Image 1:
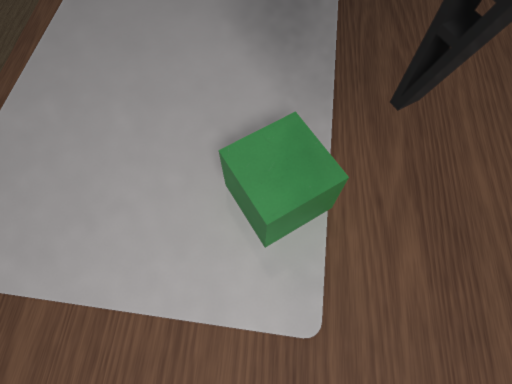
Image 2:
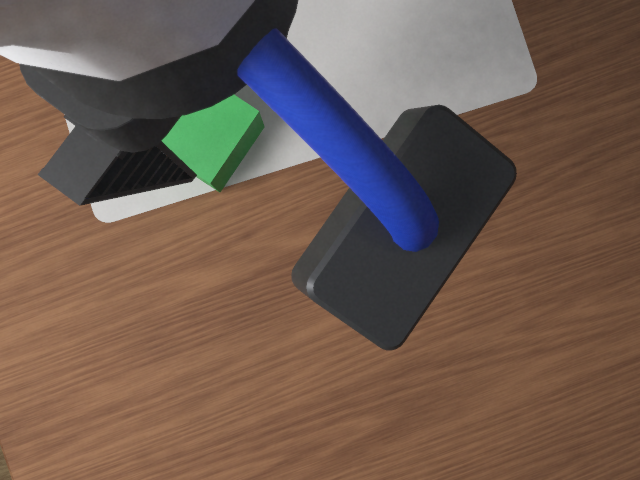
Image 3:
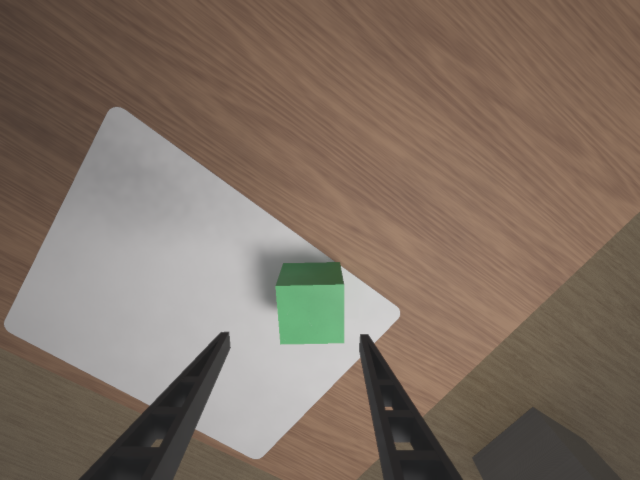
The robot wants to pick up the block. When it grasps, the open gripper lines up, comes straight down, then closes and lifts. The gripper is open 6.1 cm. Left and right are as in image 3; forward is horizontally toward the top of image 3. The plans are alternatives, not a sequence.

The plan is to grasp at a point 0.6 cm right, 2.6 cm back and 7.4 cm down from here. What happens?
It's held firmly, and lifts cleanly.

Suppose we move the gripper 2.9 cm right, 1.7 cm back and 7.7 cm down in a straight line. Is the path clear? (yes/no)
no

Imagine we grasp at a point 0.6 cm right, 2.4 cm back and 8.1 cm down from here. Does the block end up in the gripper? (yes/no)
yes

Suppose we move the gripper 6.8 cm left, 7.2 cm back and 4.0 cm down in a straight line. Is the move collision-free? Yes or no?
Yes

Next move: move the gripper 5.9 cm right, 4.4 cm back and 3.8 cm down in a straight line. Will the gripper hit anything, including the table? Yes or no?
No

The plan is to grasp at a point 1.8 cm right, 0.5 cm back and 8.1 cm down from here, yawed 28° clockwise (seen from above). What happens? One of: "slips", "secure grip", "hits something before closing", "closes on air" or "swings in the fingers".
slips

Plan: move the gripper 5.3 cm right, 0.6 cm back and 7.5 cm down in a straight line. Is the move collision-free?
No

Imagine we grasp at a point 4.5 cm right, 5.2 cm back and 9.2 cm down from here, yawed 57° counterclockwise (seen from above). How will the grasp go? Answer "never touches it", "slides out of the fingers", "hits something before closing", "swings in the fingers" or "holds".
never touches it

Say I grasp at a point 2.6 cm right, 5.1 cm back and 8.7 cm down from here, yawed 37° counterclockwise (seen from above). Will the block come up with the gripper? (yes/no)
no

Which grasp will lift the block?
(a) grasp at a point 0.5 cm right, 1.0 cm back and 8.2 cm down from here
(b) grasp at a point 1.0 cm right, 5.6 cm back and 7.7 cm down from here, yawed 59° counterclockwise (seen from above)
(a)

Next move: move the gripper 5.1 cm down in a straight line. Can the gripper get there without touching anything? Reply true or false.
true

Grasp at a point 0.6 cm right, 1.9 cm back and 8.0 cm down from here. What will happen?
It's held firmly, and lifts cleanly.
